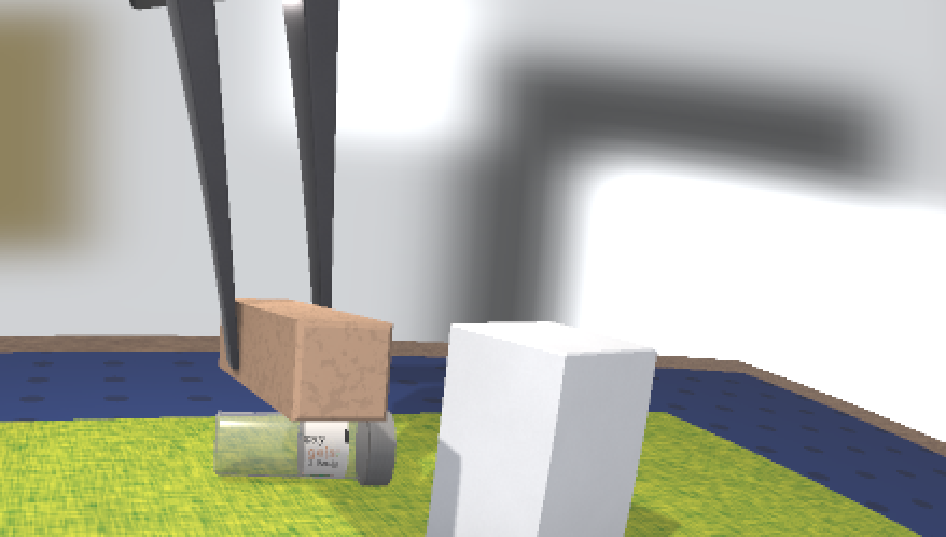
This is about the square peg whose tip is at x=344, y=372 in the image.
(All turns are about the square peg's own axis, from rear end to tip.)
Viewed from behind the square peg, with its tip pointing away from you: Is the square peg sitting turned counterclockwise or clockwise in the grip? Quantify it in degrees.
counterclockwise, 6°
